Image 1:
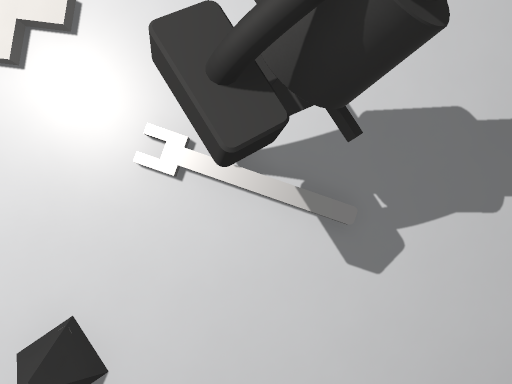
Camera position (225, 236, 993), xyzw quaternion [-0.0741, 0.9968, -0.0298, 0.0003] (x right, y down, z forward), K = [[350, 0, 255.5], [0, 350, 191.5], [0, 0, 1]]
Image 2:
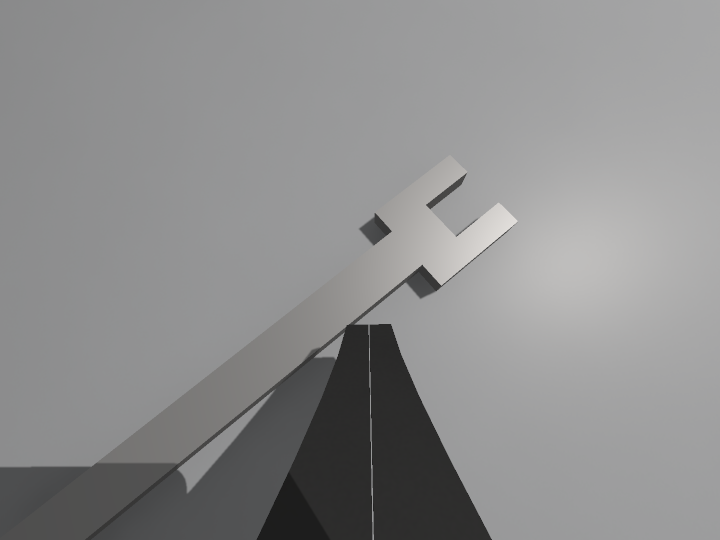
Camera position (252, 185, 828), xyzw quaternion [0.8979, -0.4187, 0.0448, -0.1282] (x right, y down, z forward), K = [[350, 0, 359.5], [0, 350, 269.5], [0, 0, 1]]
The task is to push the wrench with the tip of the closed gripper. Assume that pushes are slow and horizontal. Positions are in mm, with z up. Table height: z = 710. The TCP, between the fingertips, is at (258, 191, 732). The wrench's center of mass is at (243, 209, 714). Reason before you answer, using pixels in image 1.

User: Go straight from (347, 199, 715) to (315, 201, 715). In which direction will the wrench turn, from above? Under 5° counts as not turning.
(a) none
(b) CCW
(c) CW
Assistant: Center of mass: (237, 176)
Path: (110, 145) to (149, 153)
Looking along the push, its line passes 4 mm left of the center of mass.
That leaves almost no lever to turn it.
Answer: a
